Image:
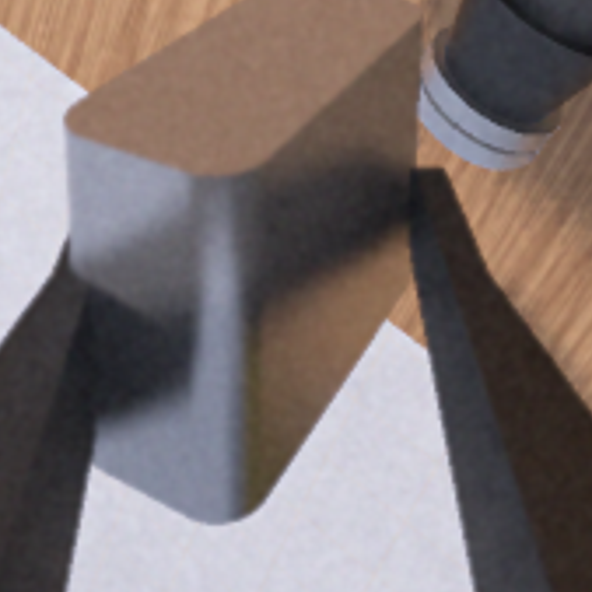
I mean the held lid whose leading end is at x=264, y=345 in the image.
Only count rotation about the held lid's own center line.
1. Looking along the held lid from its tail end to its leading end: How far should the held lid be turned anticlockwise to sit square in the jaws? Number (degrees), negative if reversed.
30

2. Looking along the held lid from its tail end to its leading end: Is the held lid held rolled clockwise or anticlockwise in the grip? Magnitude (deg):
30 deg clockwise

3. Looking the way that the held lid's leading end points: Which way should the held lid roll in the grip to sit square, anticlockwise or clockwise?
anticlockwise

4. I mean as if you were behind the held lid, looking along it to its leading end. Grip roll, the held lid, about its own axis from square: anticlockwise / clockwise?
clockwise

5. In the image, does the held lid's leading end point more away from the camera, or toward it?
away
